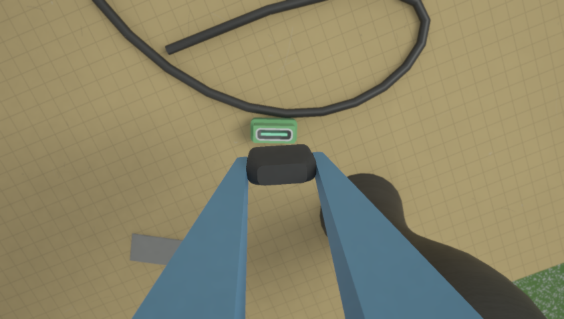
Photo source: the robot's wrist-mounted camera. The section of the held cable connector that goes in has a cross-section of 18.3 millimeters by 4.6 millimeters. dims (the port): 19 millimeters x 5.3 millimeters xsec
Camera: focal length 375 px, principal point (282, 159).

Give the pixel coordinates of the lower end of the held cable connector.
(278, 151)
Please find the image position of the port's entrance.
(274, 134)
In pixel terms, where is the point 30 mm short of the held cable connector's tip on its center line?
(282, 172)
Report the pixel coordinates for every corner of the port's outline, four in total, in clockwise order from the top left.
(257, 129), (291, 130), (291, 139), (257, 138)
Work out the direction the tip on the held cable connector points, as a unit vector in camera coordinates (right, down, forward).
[-0.04, -0.24, 0.97]
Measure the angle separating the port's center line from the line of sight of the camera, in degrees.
10 deg
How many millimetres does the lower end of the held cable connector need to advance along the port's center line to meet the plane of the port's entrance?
Hard to tell from nearly end-on: roughly 66 to 88 mm. A look from the side would help.
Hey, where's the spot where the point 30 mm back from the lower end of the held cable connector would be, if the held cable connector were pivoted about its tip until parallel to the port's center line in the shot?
(282, 172)
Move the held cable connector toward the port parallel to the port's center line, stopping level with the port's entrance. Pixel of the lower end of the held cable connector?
(274, 124)
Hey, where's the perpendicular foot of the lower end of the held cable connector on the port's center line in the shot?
(278, 165)
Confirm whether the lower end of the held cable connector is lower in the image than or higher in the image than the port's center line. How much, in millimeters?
higher, 5.6 mm
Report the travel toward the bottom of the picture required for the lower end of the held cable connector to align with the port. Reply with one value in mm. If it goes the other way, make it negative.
5.6
